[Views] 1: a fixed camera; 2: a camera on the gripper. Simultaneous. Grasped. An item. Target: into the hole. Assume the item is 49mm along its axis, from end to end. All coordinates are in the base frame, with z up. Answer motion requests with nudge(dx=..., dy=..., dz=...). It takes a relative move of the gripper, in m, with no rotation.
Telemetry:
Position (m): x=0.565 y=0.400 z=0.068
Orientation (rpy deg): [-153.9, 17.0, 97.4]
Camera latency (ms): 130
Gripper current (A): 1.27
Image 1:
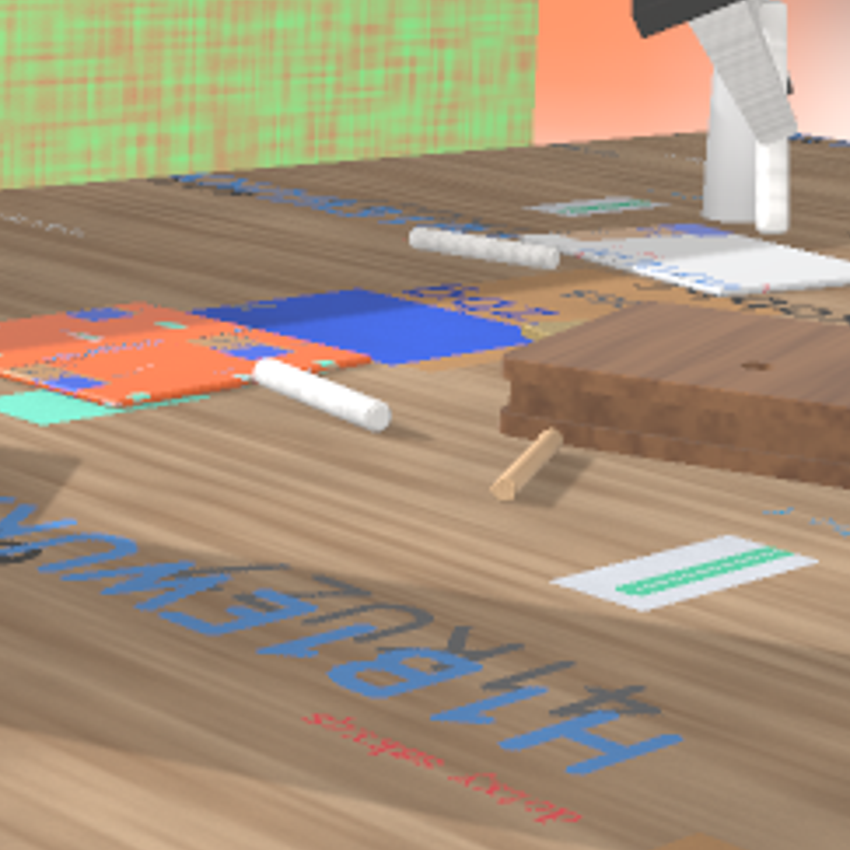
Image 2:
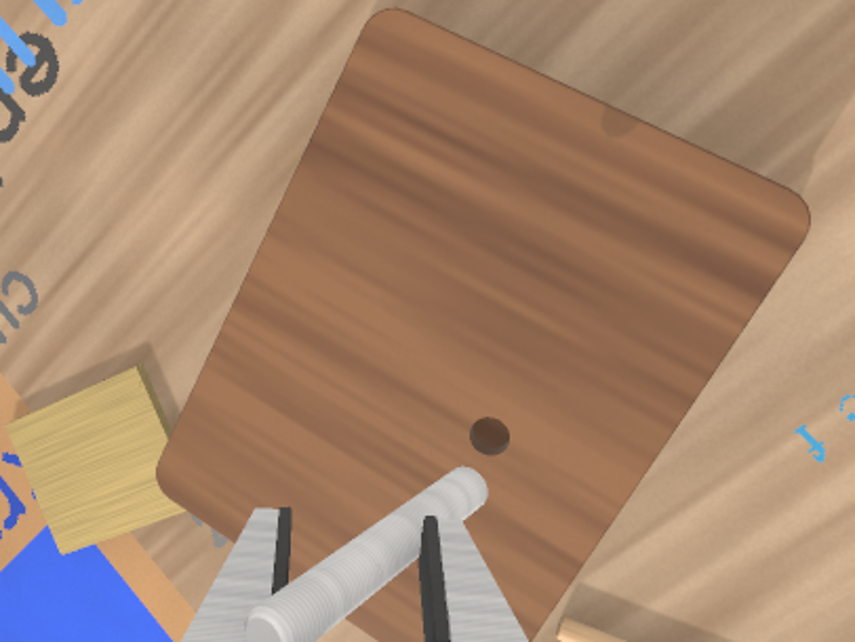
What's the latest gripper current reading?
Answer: 1.27 A
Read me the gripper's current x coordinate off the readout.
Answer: 0.565 m
